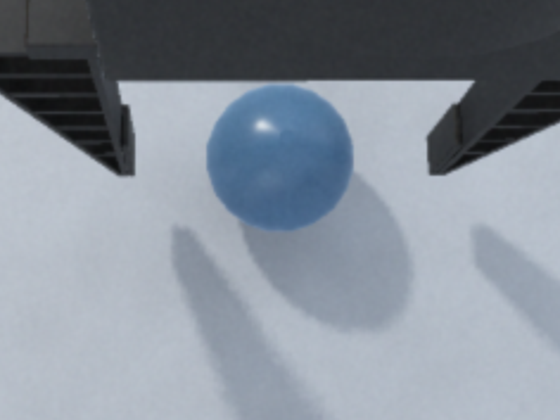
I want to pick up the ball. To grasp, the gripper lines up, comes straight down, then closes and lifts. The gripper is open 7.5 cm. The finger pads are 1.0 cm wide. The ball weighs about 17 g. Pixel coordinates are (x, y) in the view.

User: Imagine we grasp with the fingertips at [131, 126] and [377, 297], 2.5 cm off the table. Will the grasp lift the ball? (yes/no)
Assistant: no
